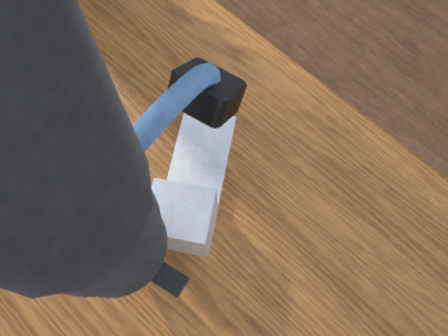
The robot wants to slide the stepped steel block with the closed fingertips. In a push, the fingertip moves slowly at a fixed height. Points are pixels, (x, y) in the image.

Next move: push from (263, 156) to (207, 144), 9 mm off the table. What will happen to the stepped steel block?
It slides, and turns counterclockwise by about 20° (seen from above).
